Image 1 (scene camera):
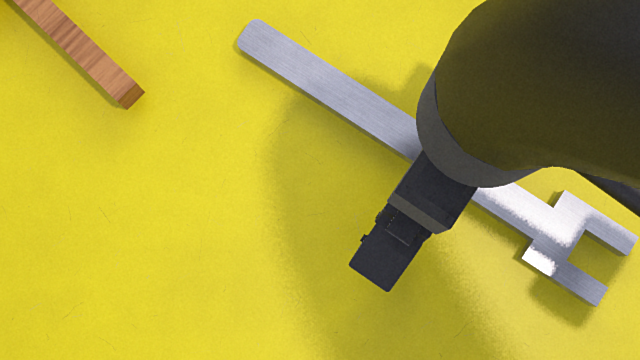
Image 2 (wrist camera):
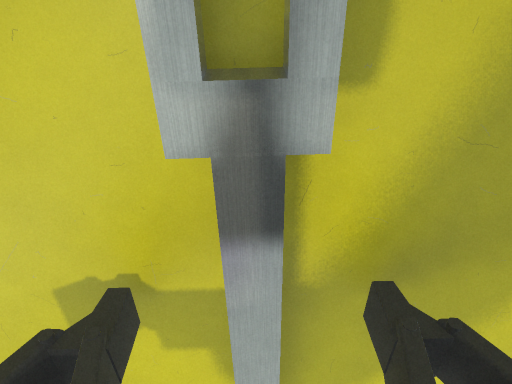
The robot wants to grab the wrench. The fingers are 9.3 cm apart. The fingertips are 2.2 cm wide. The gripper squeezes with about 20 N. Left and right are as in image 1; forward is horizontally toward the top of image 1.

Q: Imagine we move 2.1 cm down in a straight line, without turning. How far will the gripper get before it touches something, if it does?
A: About 1.0 cm
